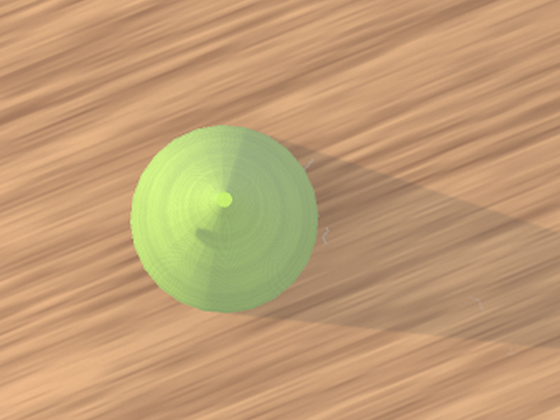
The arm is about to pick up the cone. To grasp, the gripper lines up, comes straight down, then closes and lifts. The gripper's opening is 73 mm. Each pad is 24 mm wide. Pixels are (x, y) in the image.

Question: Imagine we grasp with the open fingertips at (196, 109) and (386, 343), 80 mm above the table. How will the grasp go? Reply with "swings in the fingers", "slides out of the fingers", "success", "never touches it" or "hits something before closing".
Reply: success
